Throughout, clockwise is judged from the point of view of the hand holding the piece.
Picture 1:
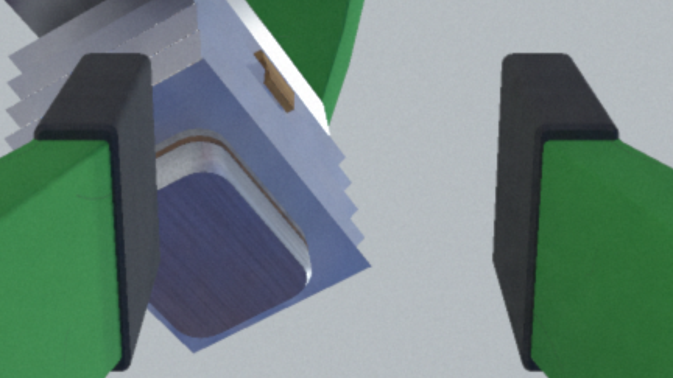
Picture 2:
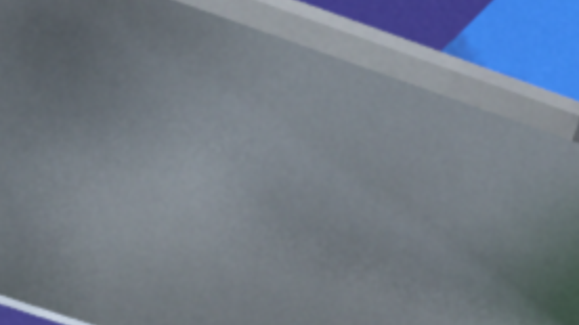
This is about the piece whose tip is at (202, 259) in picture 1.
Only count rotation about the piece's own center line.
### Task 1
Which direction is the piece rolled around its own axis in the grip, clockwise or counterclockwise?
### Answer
Clockwise
